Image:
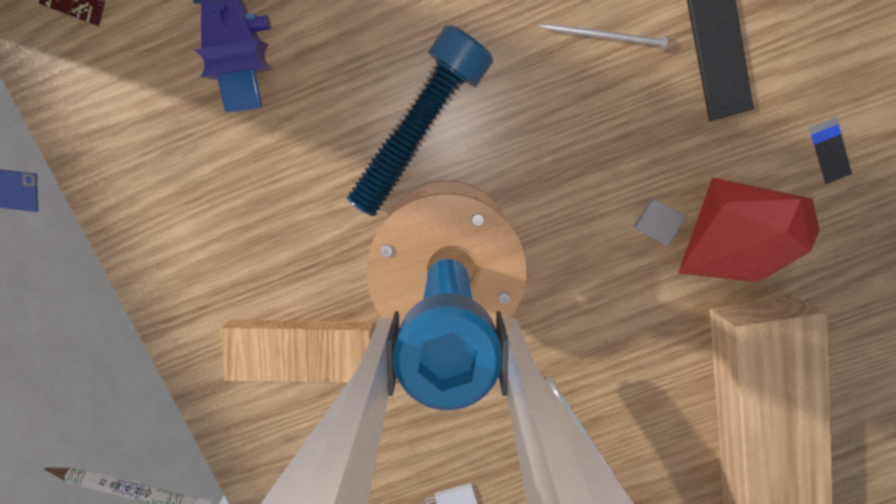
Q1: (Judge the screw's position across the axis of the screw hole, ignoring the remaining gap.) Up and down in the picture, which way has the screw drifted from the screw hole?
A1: Down
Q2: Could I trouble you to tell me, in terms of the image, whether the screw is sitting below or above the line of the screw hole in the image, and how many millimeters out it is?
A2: Below, 3 mm
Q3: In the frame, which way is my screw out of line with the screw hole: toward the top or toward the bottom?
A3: bottom
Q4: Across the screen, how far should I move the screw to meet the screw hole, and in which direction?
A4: 3 mm to the right
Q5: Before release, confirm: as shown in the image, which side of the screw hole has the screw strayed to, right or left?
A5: Left
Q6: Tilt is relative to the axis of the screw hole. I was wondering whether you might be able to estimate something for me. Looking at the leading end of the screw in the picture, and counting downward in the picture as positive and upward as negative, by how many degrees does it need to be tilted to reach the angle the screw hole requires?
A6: -2°
